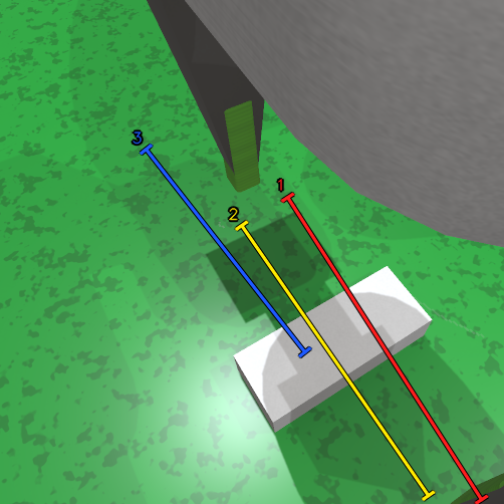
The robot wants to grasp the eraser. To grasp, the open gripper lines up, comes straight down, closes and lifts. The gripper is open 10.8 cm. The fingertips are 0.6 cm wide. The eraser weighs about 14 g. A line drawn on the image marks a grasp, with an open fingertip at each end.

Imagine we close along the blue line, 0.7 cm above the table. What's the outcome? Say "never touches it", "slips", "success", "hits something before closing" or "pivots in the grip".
hits something before closing
